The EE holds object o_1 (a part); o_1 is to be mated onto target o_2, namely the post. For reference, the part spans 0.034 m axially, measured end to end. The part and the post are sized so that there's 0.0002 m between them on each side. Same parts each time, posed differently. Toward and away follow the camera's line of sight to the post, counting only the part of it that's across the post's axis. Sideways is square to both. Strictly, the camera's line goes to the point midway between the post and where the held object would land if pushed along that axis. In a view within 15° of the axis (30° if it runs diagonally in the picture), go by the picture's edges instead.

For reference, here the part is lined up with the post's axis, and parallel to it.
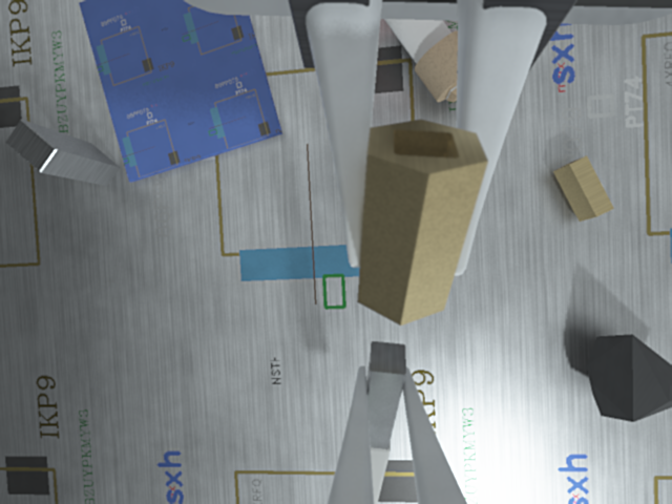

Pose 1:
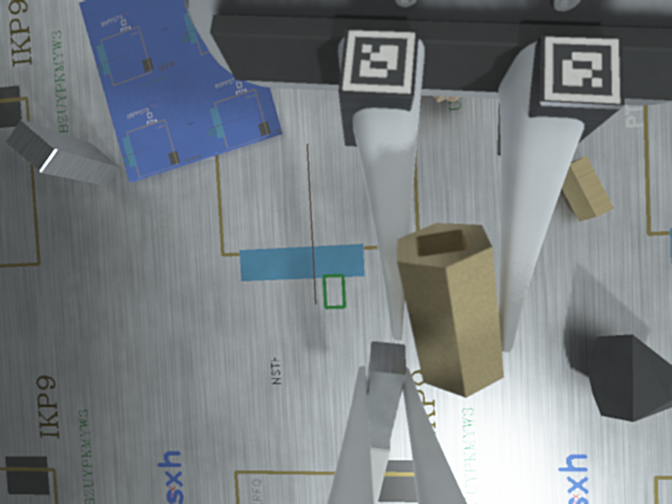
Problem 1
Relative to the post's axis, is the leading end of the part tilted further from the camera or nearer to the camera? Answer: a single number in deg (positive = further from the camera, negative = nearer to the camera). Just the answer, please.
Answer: -8
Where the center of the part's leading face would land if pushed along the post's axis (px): (454, 377)
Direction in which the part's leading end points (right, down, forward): [0.26, 0.87, 0.42]

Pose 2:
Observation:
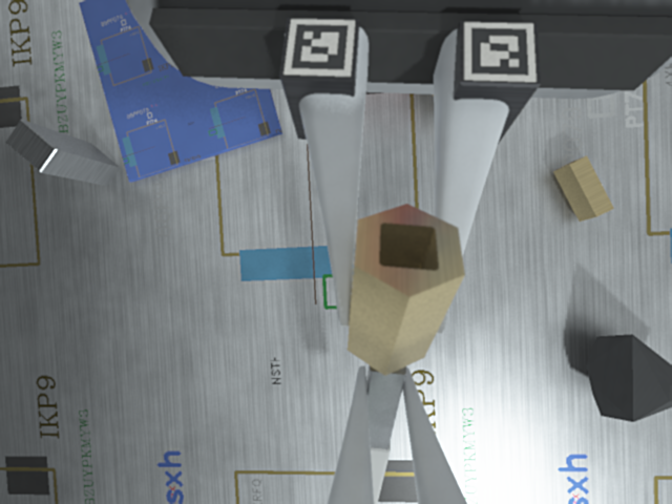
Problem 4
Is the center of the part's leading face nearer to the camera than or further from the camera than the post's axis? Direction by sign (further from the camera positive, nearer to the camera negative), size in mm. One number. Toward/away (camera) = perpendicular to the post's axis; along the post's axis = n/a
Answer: -2
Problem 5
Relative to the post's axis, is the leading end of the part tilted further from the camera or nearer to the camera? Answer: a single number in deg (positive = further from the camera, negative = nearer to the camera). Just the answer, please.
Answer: 11
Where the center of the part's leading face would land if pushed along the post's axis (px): (381, 361)
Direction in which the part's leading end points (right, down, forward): [-0.01, 0.62, 0.78]

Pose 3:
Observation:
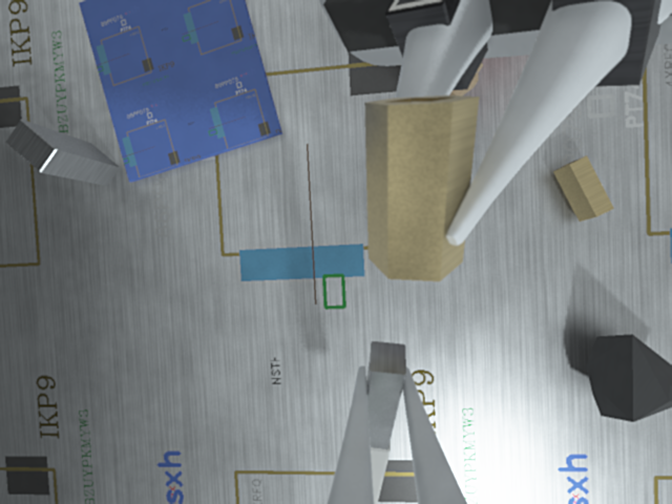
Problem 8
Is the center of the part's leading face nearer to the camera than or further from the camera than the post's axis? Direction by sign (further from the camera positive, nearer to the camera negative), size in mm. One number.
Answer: 6
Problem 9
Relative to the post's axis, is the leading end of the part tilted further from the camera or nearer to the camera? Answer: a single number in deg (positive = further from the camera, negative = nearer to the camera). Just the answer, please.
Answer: -13
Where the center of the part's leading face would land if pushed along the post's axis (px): (399, 340)
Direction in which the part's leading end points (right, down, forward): [0.06, 0.90, 0.43]

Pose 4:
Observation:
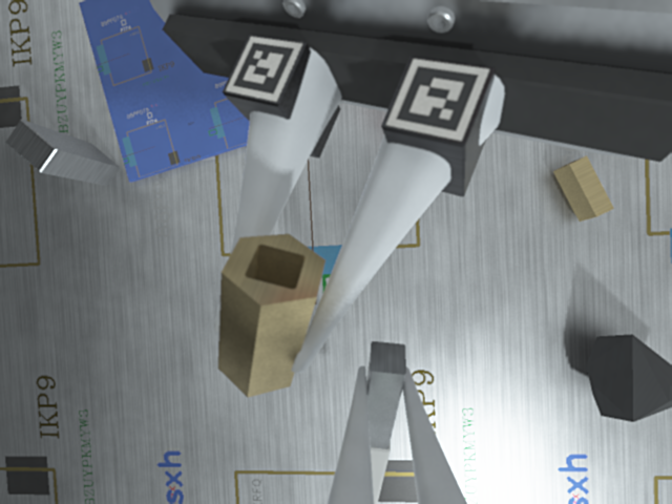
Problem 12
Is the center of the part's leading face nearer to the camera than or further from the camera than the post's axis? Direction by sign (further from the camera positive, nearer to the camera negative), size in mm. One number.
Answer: -2
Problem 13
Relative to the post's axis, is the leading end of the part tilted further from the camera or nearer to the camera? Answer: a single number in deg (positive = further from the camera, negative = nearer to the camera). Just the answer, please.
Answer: 2
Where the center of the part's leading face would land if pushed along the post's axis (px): (262, 367)
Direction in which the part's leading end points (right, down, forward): [-0.23, 0.73, 0.65]

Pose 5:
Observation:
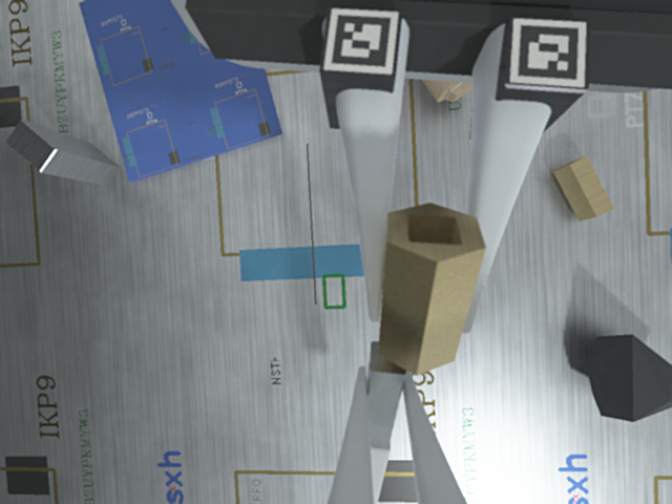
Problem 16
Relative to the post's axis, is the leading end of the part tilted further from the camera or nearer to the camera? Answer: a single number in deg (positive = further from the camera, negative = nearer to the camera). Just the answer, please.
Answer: -2
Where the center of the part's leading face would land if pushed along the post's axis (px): (410, 358)
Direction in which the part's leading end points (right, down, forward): [0.02, 0.79, 0.61]

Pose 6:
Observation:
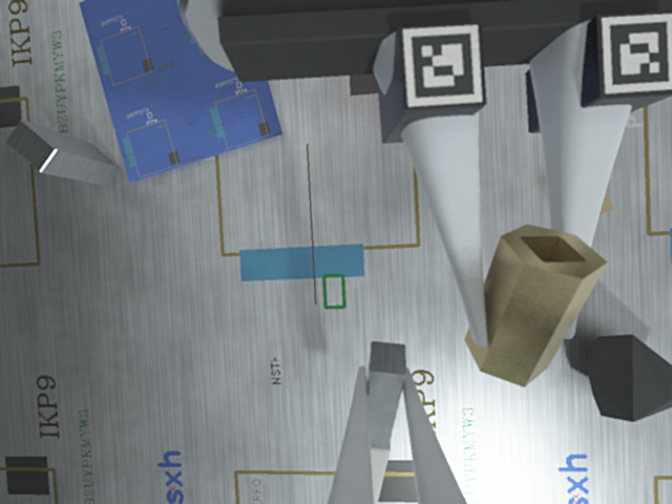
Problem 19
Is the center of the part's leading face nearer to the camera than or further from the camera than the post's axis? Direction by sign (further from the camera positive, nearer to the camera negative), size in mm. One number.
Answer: 15
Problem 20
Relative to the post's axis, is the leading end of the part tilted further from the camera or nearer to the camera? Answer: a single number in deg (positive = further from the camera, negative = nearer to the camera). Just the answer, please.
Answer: -6
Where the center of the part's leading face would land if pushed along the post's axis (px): (502, 356)
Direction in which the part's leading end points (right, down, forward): [-0.04, 0.82, 0.57]
